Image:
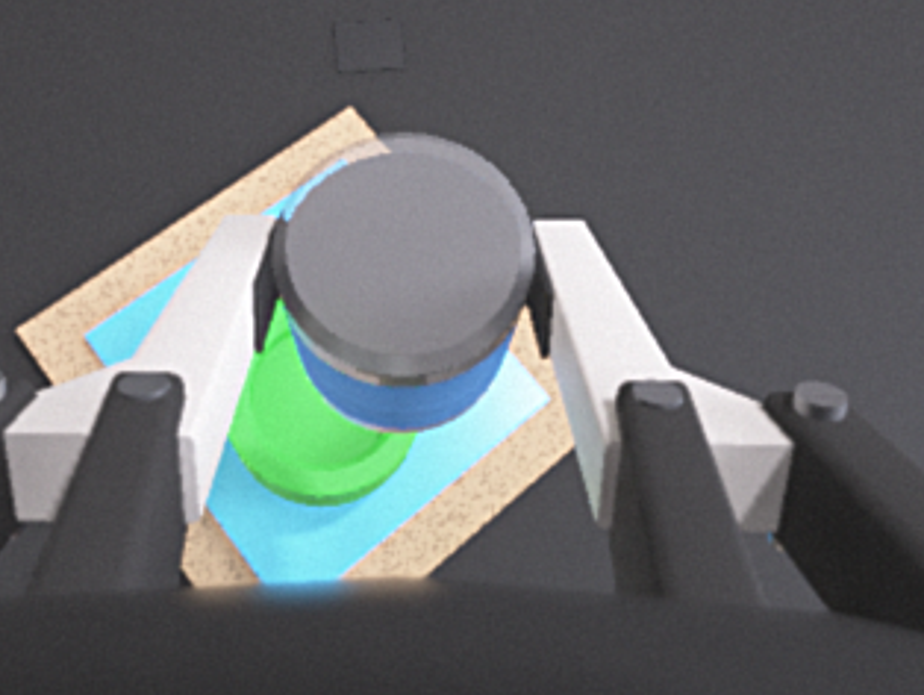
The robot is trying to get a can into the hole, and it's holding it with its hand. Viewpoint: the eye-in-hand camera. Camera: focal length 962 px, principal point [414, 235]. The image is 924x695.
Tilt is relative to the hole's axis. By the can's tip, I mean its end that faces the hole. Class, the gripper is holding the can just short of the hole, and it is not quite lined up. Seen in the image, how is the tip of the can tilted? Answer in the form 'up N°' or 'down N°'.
down 1.7°
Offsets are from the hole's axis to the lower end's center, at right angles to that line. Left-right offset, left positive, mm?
-13.8 mm
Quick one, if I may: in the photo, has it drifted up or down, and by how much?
Down, 9.0 mm
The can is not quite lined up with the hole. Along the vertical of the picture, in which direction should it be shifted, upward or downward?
Upward
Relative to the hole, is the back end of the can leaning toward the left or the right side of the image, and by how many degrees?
Toward the left side, 3.5 degrees
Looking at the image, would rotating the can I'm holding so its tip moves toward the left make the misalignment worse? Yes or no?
No
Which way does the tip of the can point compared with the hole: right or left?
Right
